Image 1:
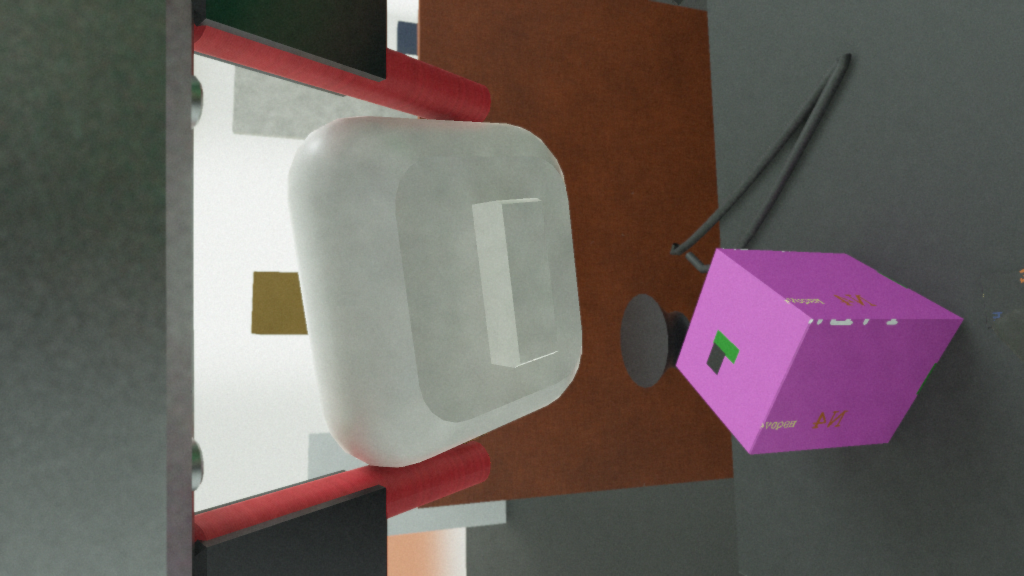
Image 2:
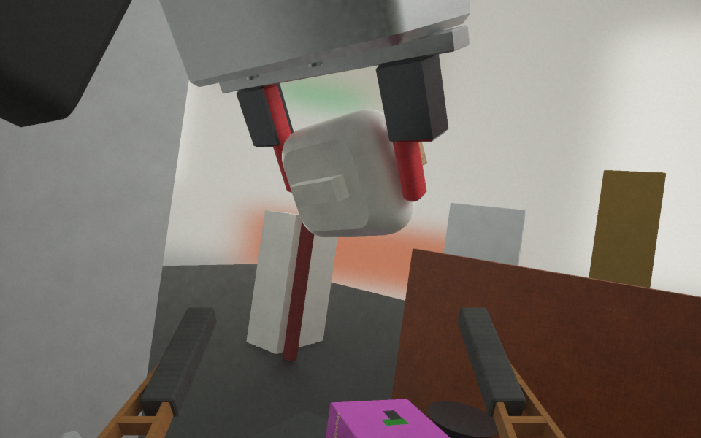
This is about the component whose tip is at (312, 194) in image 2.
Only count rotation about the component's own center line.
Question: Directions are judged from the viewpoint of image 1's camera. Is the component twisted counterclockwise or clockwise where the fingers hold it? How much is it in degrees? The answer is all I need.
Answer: 9.1° counterclockwise
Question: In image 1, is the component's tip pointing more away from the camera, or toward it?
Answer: Toward
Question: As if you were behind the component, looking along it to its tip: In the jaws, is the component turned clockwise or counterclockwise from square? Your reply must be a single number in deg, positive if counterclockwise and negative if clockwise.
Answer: -9.1
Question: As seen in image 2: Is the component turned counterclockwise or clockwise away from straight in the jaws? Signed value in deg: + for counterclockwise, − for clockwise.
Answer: 9.1
